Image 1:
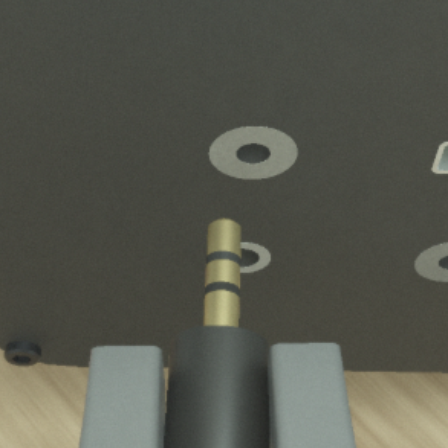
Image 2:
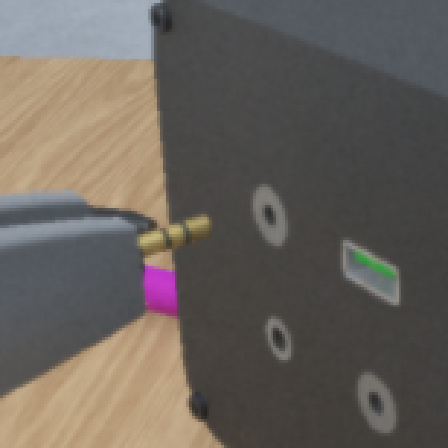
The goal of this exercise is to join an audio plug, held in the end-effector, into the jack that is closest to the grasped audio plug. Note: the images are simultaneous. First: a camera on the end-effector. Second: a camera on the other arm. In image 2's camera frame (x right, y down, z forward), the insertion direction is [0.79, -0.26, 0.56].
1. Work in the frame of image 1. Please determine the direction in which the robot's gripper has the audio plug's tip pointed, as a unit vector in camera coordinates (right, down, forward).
[0.04, -0.79, 0.61]
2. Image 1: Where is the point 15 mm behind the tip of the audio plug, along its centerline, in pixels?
[219, 357]
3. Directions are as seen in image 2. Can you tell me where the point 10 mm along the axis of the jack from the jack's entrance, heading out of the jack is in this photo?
[217, 233]
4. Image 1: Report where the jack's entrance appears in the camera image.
[253, 153]
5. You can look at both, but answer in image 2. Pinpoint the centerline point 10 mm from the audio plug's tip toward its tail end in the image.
[153, 243]
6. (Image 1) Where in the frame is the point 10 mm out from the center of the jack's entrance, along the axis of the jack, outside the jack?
[255, 229]
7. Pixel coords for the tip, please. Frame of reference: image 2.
[208, 224]
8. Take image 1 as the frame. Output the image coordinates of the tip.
[224, 224]
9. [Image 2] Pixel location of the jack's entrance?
[270, 216]
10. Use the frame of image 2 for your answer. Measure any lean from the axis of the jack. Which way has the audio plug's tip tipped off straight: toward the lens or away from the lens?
Toward the lens, by 3°.
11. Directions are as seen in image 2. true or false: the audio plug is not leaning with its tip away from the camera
true
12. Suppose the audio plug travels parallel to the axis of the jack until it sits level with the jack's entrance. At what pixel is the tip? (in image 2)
[259, 208]
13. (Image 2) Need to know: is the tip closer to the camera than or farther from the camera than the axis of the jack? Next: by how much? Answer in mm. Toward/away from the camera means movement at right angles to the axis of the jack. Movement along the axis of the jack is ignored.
3 mm farther
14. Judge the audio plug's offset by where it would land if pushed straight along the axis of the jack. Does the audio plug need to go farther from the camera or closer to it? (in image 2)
Closer to the camera, by 3 mm.
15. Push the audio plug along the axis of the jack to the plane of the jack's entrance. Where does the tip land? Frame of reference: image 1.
[223, 151]
